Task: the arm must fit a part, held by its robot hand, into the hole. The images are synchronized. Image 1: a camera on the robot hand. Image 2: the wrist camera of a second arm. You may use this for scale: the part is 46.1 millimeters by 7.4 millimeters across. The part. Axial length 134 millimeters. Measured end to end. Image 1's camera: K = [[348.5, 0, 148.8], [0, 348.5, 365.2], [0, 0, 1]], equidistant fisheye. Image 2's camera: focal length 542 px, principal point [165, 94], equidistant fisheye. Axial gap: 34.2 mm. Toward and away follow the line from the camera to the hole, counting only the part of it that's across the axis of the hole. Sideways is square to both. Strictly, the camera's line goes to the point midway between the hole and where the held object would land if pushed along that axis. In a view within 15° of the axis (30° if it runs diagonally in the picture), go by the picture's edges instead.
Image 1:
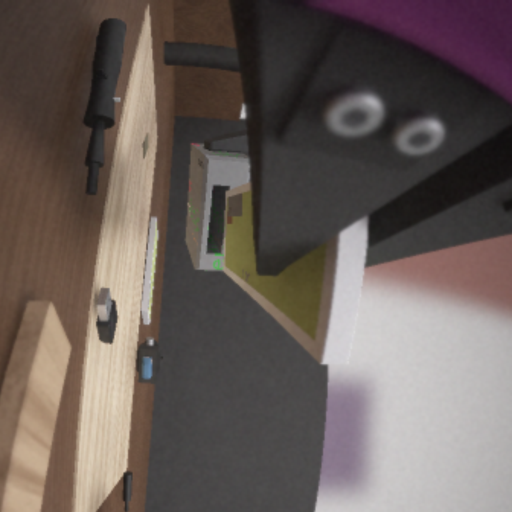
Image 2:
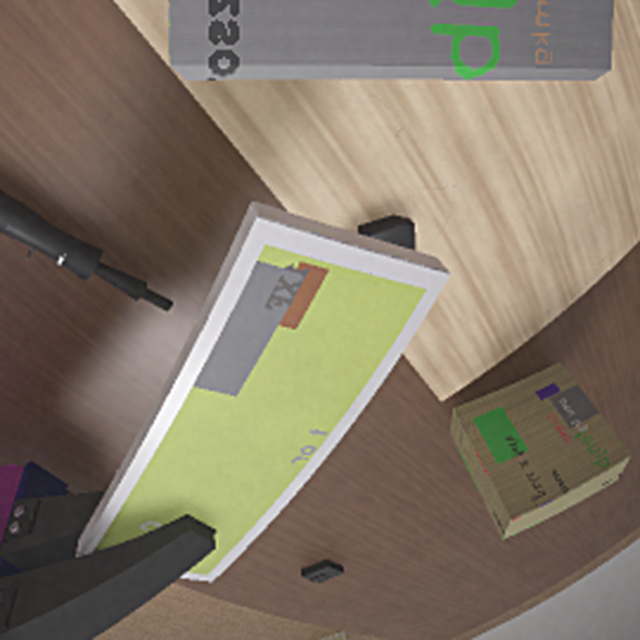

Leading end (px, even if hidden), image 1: [230, 231]
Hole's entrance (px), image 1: [217, 221]
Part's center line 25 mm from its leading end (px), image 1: [240, 233]
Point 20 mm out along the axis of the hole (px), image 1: [224, 232]
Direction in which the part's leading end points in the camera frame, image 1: [0.03, -0.41, 0.91]
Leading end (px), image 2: [357, 239]
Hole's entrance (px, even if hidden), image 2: [400, 69]
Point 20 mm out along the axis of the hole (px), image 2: [393, 171]
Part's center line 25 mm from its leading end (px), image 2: [305, 335]
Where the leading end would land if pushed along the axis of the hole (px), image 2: [370, 69]
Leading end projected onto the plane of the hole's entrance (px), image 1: [218, 212]
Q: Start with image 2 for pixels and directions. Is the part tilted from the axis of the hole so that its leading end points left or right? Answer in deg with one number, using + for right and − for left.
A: 20
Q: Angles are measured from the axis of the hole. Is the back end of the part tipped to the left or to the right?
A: left
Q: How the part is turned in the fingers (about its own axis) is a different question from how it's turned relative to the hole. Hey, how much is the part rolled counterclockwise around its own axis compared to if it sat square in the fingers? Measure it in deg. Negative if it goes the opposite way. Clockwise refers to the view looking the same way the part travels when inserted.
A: -1
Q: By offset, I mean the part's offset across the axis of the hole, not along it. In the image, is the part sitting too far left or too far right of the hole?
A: Left
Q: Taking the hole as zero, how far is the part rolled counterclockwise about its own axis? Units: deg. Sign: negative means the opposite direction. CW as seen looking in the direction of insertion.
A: 1
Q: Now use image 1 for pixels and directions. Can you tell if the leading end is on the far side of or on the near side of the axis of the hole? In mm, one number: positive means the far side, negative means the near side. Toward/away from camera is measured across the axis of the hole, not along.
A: -5
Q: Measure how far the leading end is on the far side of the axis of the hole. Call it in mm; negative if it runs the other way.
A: -5
